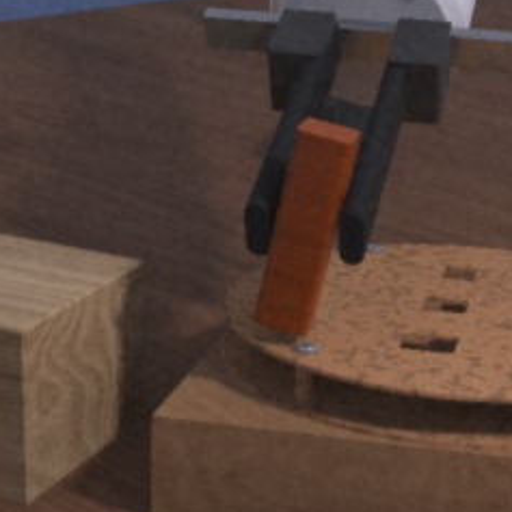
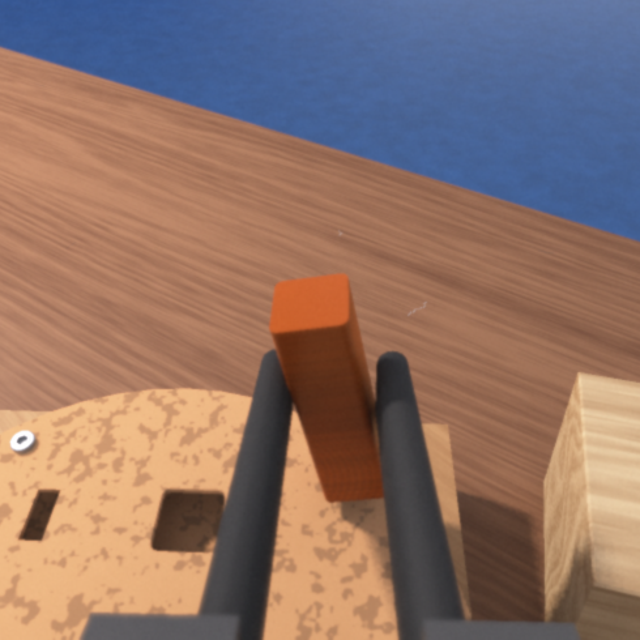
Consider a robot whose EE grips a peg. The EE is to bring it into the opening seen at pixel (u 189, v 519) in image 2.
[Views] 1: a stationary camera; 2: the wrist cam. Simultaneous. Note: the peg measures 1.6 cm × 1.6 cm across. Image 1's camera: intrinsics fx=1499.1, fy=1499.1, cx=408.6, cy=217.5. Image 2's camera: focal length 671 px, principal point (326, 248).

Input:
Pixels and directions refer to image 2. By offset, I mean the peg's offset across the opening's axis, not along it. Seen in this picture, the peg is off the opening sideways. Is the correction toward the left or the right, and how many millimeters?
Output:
Toward the left, 42.7 mm
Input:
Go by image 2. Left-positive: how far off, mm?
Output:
-42.7 mm
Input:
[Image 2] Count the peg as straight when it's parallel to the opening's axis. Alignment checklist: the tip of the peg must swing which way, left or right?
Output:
left
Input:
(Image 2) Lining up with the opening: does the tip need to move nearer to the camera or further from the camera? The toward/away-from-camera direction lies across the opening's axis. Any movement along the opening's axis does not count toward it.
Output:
Nearer
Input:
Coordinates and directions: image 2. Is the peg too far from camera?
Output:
Yes
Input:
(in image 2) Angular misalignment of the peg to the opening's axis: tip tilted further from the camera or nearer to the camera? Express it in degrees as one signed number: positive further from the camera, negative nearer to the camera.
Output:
-4
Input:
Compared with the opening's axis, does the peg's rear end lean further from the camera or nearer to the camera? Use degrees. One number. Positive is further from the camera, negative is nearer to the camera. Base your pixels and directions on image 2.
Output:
+4
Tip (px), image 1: (283, 320)
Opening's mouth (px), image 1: (428, 342)
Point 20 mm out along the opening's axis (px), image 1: (433, 276)
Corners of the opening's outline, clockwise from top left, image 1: (405, 330), (459, 336), (452, 353), (397, 347)
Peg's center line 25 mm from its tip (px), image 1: (302, 241)
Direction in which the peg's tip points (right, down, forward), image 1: [-0.24, 0.92, 0.30]
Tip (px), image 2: (355, 472)
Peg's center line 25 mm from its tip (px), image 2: (338, 409)
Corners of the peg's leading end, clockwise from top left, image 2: (326, 449), (385, 443), (388, 497), (324, 503)
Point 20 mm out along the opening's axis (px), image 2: (178, 474)
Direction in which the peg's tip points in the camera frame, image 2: [0.19, 0.79, 0.58]
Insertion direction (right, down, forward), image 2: [0.00, 0.77, 0.63]
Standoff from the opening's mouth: 5.6 mm
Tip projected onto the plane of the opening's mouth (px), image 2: (355, 484)
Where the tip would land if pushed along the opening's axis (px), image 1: (283, 338)
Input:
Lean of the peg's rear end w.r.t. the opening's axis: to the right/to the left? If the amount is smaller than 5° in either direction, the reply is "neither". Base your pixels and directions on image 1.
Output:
Right
